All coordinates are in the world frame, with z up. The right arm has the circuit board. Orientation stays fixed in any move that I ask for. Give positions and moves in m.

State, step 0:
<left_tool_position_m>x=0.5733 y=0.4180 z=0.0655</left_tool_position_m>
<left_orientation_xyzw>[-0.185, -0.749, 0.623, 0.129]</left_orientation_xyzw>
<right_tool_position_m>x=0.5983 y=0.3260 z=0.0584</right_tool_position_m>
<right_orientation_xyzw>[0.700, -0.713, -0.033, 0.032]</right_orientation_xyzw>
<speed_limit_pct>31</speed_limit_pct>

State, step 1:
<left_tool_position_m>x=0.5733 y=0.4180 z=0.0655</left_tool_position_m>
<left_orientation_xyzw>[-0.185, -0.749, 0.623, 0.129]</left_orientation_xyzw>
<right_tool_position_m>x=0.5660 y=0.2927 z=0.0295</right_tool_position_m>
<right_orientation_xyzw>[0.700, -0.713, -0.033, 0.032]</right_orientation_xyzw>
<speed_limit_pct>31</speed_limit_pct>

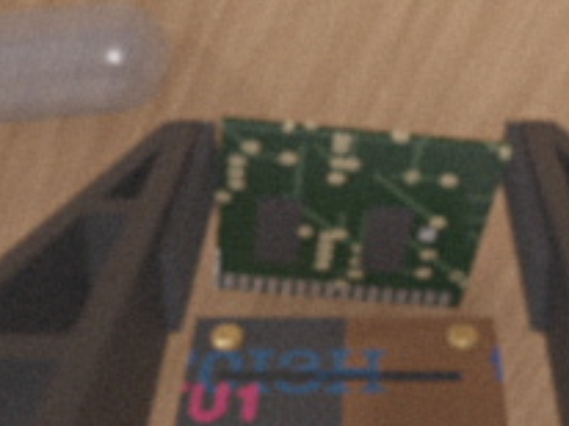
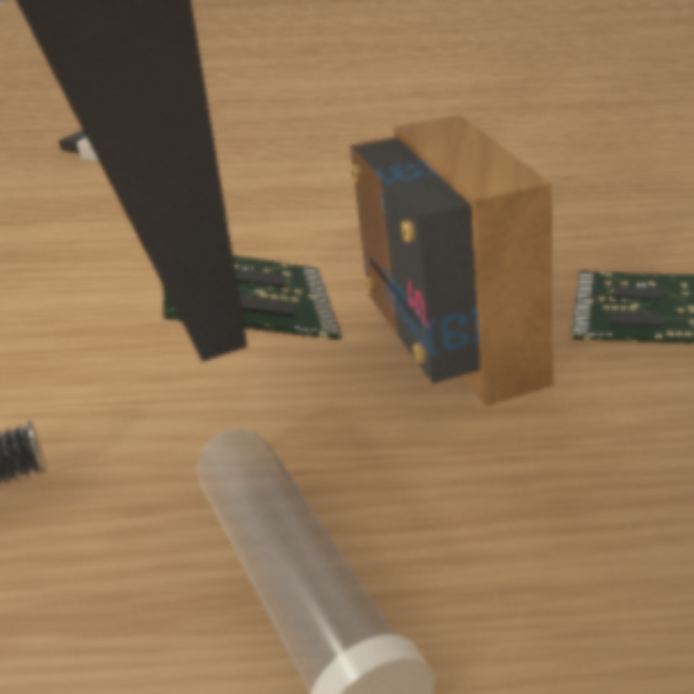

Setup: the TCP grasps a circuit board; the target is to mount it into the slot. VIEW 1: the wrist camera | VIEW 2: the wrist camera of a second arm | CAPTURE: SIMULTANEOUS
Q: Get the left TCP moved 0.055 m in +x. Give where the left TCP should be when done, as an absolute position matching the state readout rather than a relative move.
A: x=0.6283 y=0.4180 z=0.0655
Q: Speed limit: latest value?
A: 31%
